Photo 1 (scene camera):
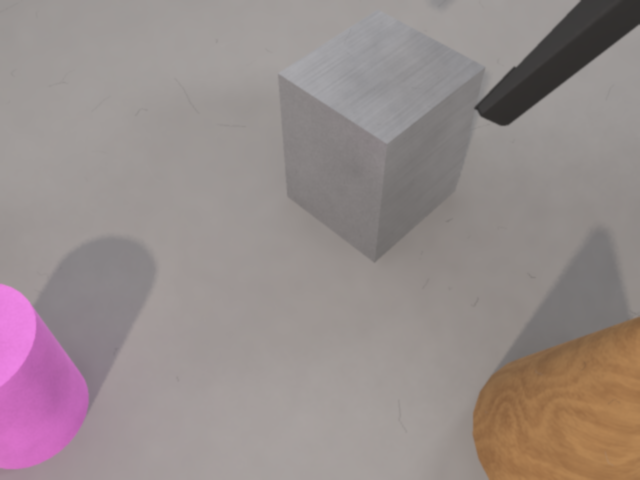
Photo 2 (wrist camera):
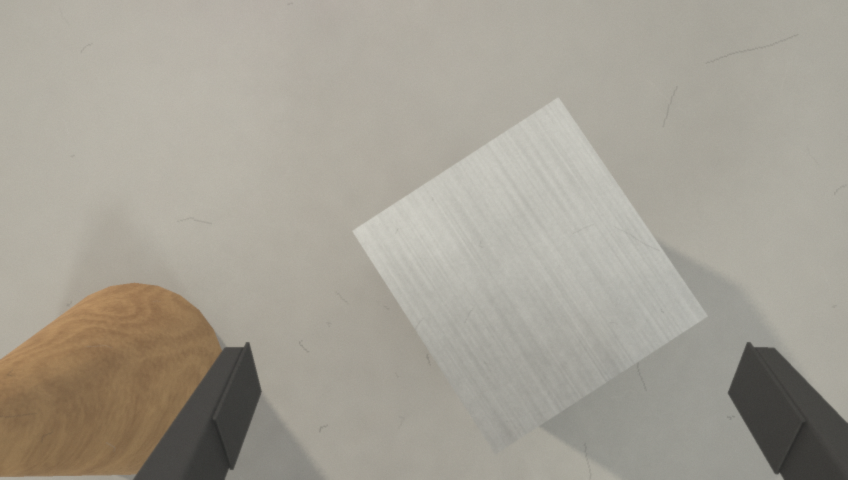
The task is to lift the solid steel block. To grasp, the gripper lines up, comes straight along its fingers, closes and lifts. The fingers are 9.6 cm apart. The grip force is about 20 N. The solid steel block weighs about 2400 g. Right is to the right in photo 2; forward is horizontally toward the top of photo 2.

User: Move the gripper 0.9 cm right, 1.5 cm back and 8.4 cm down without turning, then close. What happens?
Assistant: It slips out as the fingers close.
